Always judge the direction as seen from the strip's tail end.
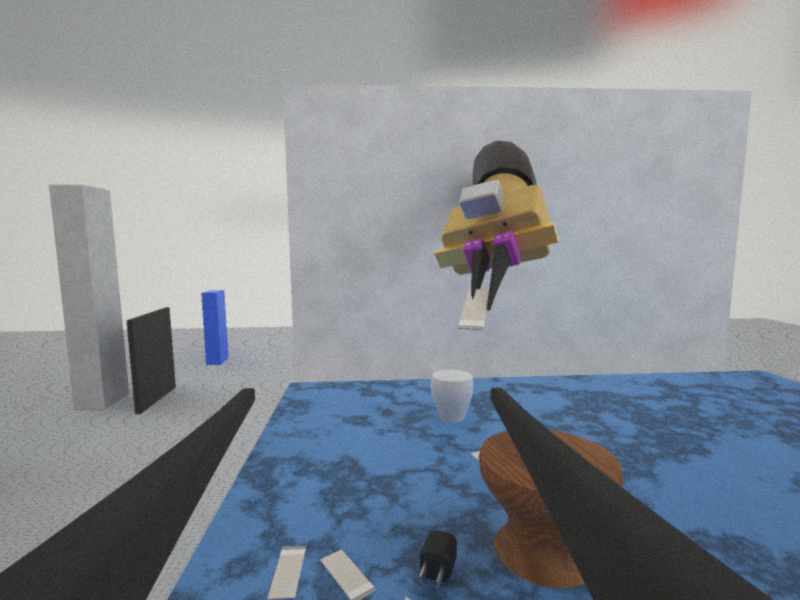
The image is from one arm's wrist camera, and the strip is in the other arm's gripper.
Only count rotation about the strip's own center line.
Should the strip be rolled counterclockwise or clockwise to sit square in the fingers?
Clockwise
